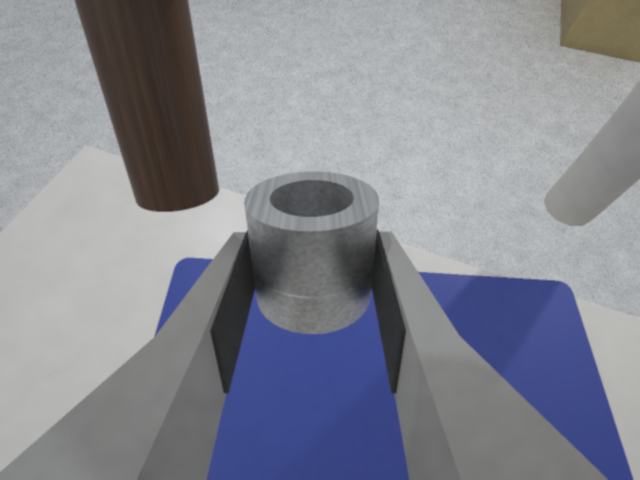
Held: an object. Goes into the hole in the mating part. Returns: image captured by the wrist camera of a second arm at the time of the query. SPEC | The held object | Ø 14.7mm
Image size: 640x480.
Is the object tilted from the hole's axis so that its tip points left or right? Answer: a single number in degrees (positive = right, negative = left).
0
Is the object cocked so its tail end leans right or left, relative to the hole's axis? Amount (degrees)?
0°
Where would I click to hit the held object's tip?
x=178, y=193
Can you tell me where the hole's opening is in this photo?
x=311, y=196
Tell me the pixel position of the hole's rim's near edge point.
x=321, y=216
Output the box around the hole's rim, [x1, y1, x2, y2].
[269, 180, 353, 216]
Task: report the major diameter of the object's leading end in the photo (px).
84 px
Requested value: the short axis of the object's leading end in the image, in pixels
32 px
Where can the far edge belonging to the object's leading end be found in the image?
x=182, y=178
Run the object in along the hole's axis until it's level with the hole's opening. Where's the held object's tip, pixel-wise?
x=180, y=200
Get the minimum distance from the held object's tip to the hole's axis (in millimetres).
24.7 mm
